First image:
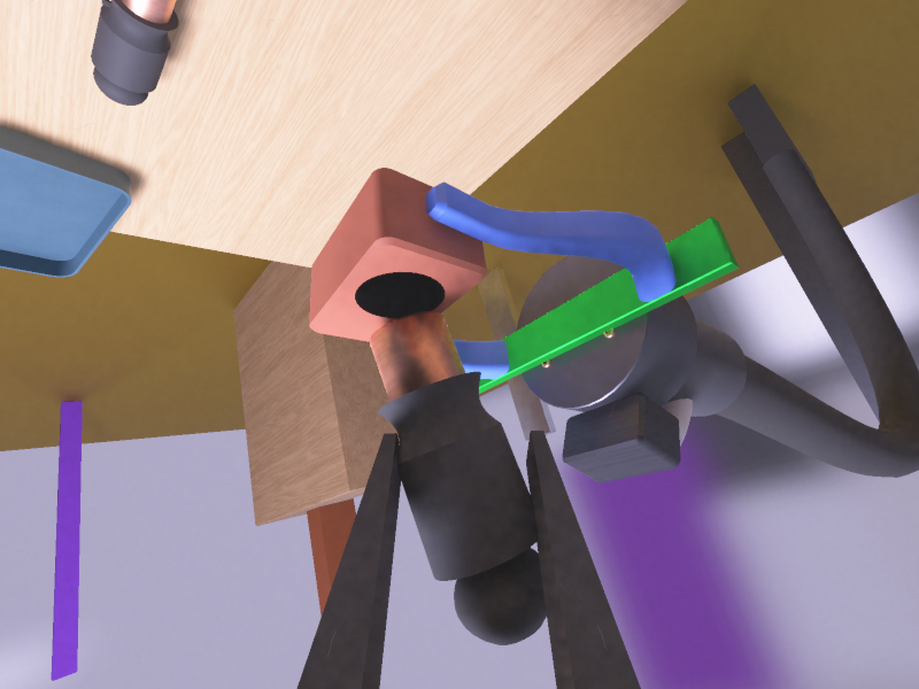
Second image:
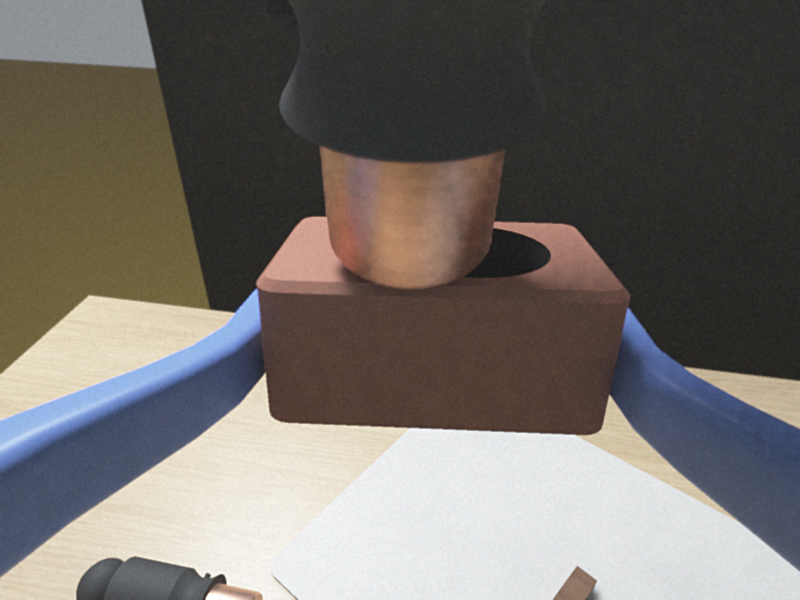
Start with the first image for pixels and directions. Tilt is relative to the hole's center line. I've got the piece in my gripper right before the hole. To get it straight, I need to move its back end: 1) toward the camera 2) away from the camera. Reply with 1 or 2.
1

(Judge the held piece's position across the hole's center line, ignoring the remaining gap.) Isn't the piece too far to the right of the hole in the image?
Yes

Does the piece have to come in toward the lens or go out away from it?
in

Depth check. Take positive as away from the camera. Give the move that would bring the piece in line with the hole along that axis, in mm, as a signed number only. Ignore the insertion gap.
-12

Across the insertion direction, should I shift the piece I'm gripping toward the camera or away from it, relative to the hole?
I should shift it toward the camera.

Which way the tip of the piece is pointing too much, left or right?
It points too much to the left.
